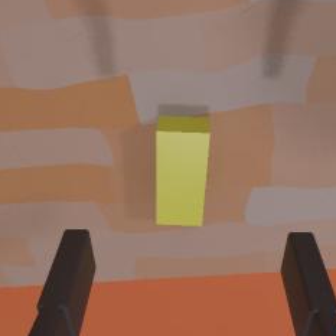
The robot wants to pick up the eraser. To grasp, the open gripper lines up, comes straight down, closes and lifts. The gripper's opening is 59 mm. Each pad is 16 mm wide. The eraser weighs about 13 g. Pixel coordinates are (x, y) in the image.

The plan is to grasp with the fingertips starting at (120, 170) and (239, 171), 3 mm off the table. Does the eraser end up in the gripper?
Yes.
